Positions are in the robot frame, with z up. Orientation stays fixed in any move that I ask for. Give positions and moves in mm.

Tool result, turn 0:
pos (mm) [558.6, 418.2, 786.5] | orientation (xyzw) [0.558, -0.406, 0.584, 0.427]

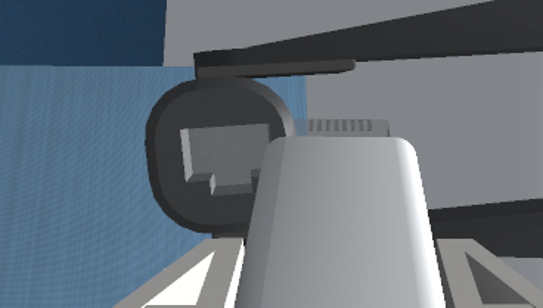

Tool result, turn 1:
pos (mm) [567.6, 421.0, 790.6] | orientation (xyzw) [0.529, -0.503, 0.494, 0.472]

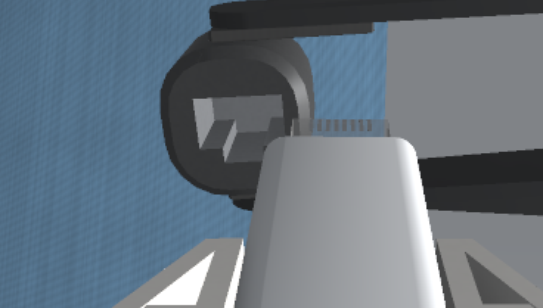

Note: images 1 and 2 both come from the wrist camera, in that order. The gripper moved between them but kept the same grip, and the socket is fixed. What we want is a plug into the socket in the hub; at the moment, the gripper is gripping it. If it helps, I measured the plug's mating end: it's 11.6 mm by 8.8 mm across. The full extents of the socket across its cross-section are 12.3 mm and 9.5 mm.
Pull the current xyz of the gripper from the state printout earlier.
[567.6, 421.0, 790.6]
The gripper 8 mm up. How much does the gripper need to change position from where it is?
[0.0, 0.0, 8.0]
